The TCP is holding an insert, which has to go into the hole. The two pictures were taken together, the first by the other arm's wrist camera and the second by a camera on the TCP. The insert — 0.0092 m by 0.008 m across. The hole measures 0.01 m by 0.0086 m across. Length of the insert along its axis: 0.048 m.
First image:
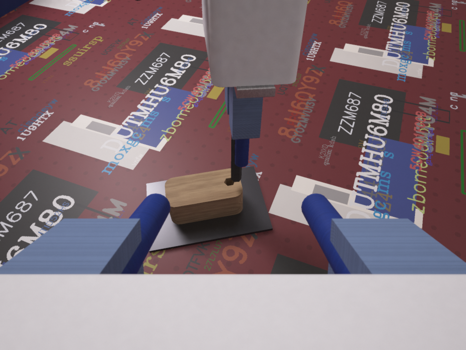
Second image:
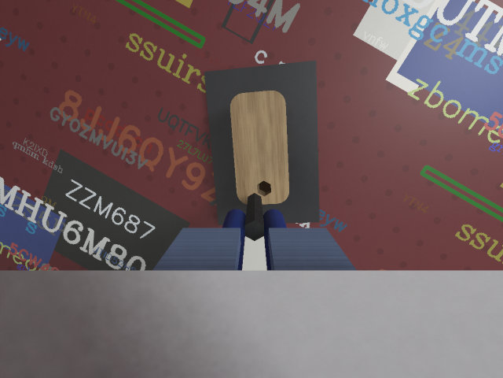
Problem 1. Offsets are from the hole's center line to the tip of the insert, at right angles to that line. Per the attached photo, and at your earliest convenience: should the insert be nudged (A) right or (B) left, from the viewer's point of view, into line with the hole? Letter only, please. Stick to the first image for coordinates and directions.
B
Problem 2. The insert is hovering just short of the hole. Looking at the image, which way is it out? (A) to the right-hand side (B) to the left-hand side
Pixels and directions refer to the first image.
A
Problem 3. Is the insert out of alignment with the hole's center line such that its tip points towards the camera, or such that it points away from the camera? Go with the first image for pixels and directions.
Towards
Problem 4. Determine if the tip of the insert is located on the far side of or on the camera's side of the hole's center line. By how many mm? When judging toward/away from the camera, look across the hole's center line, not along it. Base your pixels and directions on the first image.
Camera's side, 4 mm
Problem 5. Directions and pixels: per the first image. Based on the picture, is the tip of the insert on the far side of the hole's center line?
No
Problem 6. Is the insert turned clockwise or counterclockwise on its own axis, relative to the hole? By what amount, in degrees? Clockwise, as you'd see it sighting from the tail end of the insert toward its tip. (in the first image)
Clockwise, 4°
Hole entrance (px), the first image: [229, 181]
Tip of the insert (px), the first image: [236, 178]
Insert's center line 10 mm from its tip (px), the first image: [236, 170]
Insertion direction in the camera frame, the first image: [0.02, 0.64, 0.77]
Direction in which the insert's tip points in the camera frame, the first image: [-0.02, 0.72, 0.69]
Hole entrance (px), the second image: [264, 188]
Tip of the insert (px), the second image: [254, 200]
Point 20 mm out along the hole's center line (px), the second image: [261, 194]
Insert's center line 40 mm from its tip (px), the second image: [254, 223]
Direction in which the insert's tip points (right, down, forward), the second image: [0.00, -0.24, 0.97]
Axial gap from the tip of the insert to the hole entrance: 9 mm
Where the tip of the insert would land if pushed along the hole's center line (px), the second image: [256, 197]
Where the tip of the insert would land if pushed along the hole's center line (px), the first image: [236, 185]
